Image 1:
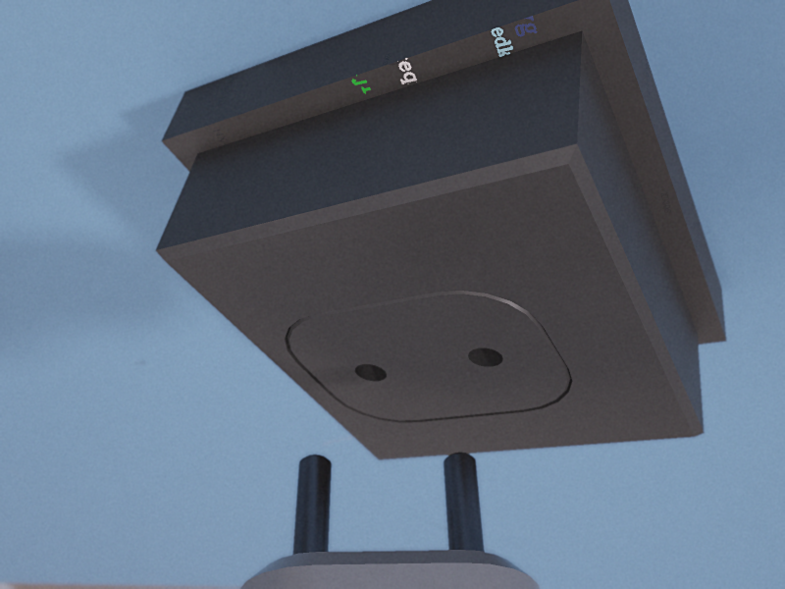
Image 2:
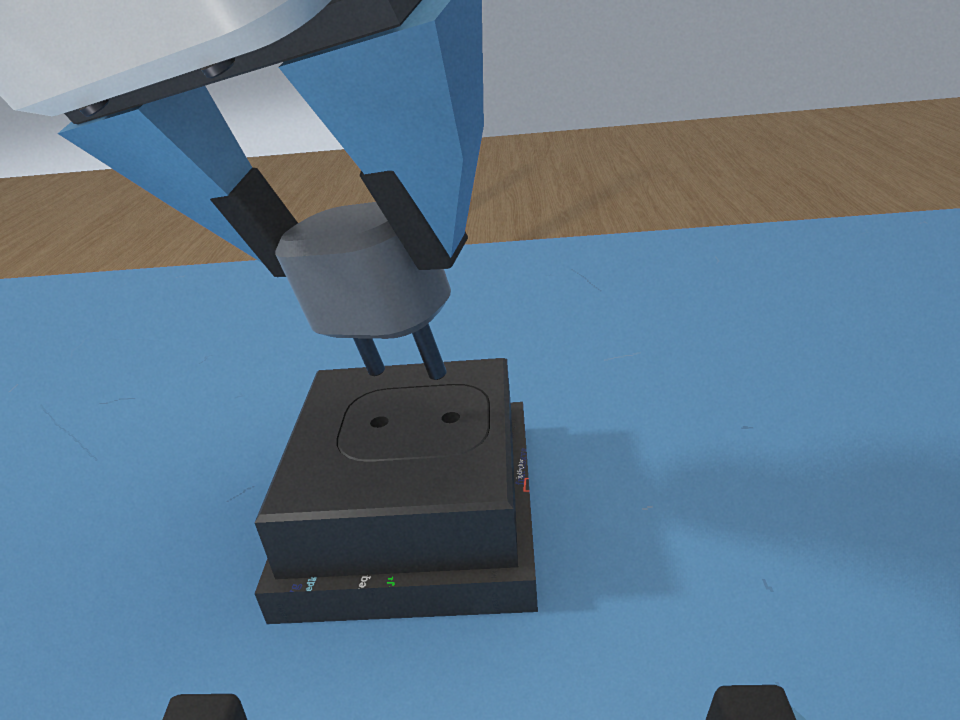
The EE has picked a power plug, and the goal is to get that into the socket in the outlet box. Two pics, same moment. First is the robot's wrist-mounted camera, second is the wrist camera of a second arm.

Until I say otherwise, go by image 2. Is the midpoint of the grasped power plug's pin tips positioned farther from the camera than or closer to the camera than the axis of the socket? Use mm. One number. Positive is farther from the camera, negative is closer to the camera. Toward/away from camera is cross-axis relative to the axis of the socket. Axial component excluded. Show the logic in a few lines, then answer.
Image 2: tip at [407, 374], socket at [414, 419]
Image 1: tip at [387, 459], socket at [426, 365]
Let g be the gap along the axis, d the offset away from image 2's camera, and s the offset to the right in image 2
s ≈ 0.0 mm
In image 2 it looks 11.3 mm out along the axis: 0.81 g + 0.59 d = 11.3
In image 1 it looks -3.0 mm across the axis (right is positive): 0.67 d - 0.74 s = -3.0
Solving: g = 17.2 mm, d = -4.5 mm
So: -4.5
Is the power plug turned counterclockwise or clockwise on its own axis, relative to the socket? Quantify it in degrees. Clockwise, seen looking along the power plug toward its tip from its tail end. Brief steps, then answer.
Across its tip, its midline runs from [402, 379] to [411, 369]
Matched to the socket, that would run from [406, 378] to [408, 369]
So it's rolled about 28° clockwise
So: clockwise, 28°
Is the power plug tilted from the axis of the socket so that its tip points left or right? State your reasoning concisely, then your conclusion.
Tip at [407, 374]
30 mm back along its center line: [361, 264]
If it were straight, that would be at [387, 260]
The difference has a component of 26.0 px left
At about 4.55 px/mm, that's 26.0 / 4.55 = 5.7 mm
Its tail end leans asin(5.7 / 30) = 11° that way, so its tip points right
So: right
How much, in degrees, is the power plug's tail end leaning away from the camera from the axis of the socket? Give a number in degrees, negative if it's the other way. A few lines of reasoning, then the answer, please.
If it were straight, the power plug would be seen about 58° from end-on
It's seen about 62° from end-on
Its tail end leans 62 - 58 = 4° farther from the camera, so its tip points closer to the camera
So: 4
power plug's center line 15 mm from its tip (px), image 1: [388, 571]
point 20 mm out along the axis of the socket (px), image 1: [405, 493]
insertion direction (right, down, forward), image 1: [0.16, -0.80, 0.58]
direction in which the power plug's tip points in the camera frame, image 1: [-0.01, -0.76, 0.65]
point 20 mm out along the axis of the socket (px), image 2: [403, 355]
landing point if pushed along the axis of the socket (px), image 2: [416, 429]
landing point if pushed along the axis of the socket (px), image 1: [407, 350]
